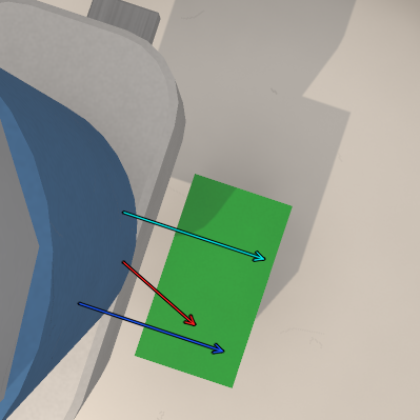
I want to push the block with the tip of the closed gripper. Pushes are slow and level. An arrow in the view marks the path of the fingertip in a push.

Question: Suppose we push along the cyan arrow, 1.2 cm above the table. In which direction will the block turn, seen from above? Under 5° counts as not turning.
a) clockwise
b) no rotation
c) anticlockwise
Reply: a
